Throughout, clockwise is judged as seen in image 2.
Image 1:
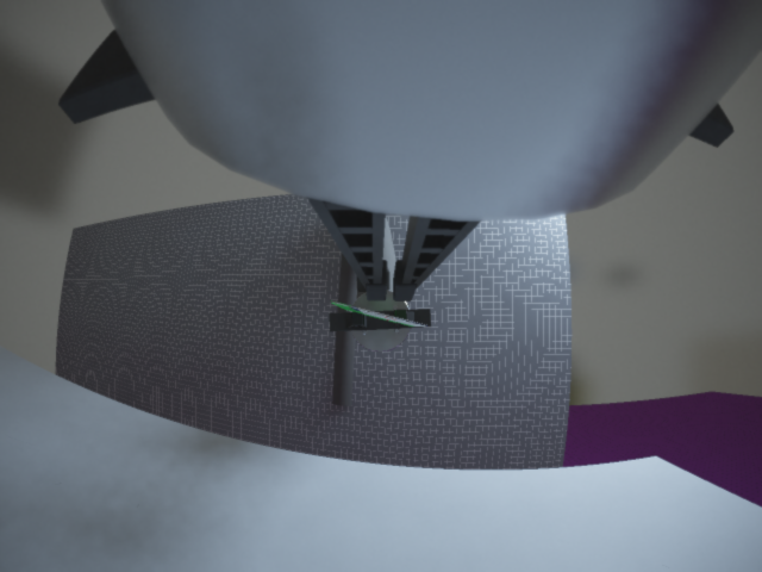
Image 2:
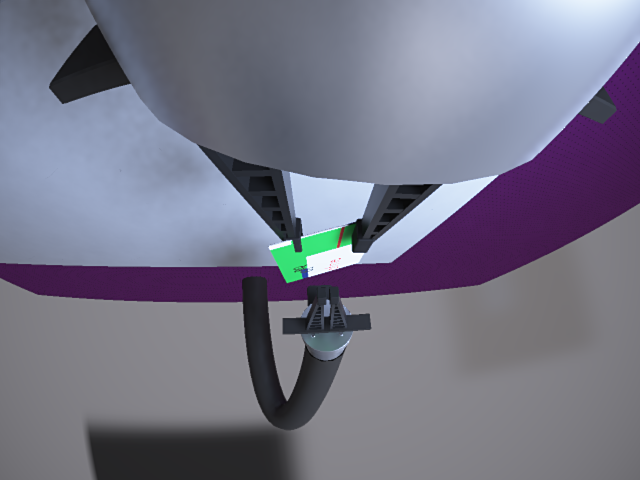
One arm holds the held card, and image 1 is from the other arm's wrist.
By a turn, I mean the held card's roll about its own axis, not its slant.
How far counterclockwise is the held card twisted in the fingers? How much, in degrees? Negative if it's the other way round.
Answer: 17
